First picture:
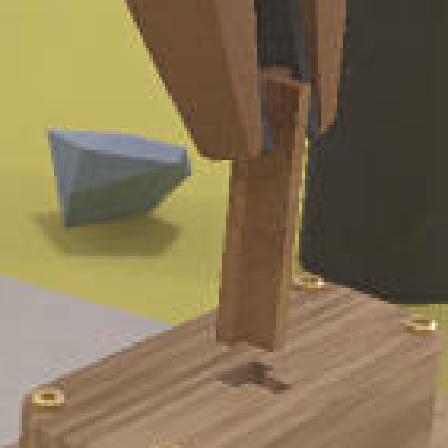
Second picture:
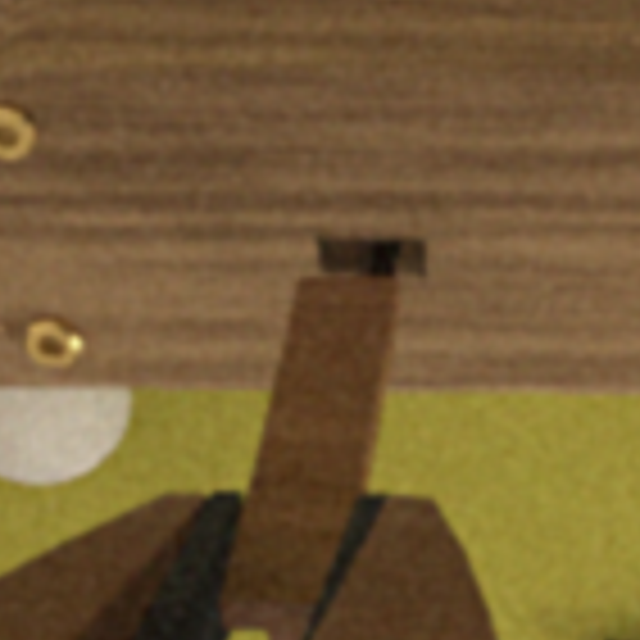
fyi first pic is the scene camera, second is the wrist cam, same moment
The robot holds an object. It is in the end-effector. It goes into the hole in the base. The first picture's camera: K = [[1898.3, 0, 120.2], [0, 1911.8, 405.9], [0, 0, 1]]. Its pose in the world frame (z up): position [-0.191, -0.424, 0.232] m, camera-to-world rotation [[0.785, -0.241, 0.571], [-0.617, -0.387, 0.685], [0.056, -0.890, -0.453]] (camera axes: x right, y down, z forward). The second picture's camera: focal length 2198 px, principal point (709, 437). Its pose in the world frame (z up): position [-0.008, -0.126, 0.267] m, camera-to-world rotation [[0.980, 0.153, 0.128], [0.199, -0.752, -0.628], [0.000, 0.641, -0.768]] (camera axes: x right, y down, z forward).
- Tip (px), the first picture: (255, 341)
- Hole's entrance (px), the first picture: (260, 379)
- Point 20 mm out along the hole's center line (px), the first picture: (272, 252)
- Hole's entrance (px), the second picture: (374, 282)
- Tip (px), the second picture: (353, 317)
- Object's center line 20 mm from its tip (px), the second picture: (322, 469)
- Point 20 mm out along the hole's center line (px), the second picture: (346, 427)
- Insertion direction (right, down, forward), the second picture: [0.00, -0.64, 0.77]
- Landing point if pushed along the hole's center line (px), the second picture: (362, 274)
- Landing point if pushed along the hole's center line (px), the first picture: (252, 379)
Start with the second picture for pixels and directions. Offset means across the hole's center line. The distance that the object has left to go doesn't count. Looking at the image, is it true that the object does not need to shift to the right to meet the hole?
No
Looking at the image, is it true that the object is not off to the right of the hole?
Yes
